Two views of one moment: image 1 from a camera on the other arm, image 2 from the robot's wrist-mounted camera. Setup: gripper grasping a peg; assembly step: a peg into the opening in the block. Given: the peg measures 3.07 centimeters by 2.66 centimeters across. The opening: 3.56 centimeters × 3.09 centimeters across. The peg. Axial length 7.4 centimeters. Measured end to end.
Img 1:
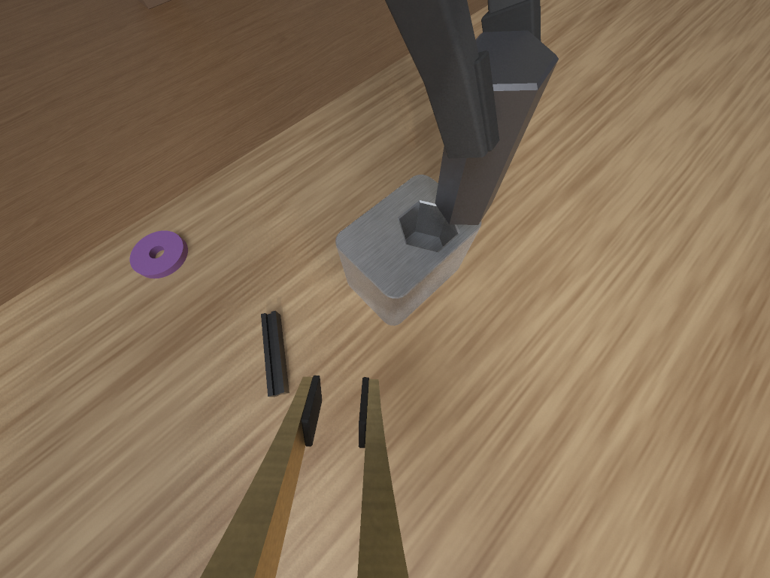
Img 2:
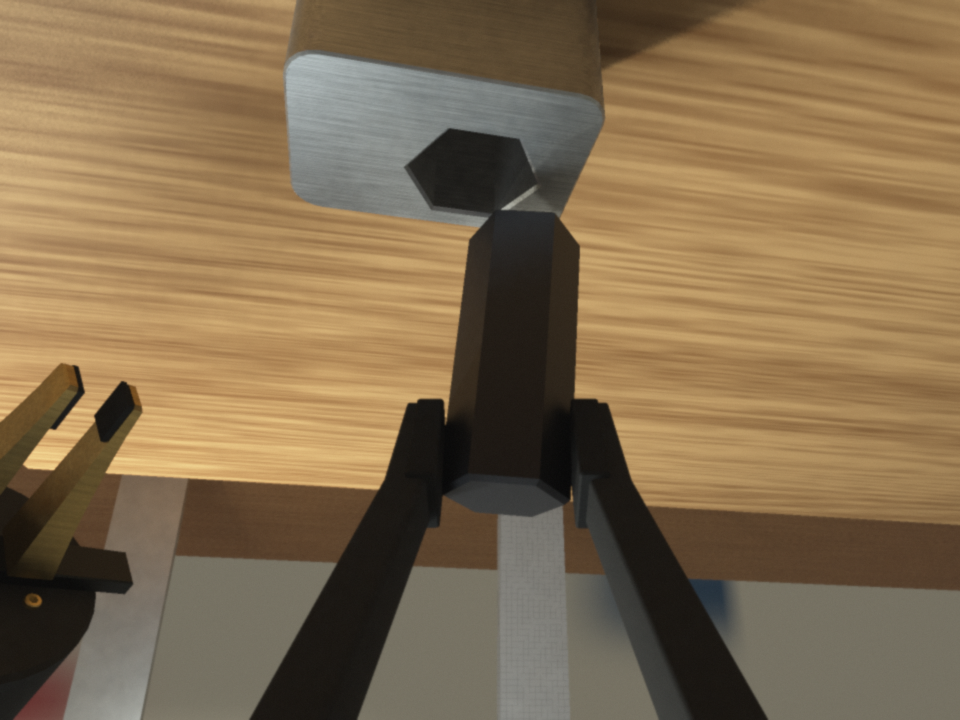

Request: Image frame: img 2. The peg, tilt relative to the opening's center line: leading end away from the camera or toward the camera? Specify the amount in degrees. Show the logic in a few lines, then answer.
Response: If it were straight, the peg would be seen about 54° from end-on
It's seen about 52° from end-on
Its tail end leans 54 - 52 = 2° toward the camera, so its leading end points away from the camera
=> 2° away
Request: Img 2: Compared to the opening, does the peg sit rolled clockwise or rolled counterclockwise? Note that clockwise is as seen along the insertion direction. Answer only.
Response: Counterclockwise
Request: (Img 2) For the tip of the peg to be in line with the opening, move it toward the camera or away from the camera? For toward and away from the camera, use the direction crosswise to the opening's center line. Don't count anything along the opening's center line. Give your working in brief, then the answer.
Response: Img 2: leading end at x=524, y=239, opening at x=473, y=177
Img 1: leading end at x=462, y=205, opening at x=428, y=225
Let g be the gap along the axis, d the offset away from img 2's camera, and s the offset to the right in img 2
s ≈ 14.0 mm
In img 2 it looks 16.2 mm out along the axis: 0.76 g + 0.65 d - 0.03 s = 16.2
In img 1 it looks 15.9 mm across the axis (right is positive): 0.94 d + 0.35 s = 15.9
Solving: g = 11.9 mm, d = 11.7 mm
=> Toward
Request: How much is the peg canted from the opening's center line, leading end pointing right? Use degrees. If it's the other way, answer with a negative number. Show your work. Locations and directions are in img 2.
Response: Leading end at x=524, y=239
50 mm back along its center line: x=511, y=403
If it were straight, that would be at x=527, y=406
The difference has a component of 16.0 px left
At about 4.08 px/mm, that's 16.0 / 4.08 = 3.9 mm
Its tail end leans asin(3.9 / 50) = 4° that way, so its leading end points right
=> 4
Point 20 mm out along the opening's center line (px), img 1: x=433, y=202
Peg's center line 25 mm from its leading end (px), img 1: x=472, y=172
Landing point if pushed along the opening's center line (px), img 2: x=524, y=205
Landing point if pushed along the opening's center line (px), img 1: x=457, y=218
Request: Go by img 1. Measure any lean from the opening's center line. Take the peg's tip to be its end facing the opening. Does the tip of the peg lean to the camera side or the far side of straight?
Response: It leans to the far side, by 4°.
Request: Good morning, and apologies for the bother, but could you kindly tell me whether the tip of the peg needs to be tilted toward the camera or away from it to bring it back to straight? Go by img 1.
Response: Toward
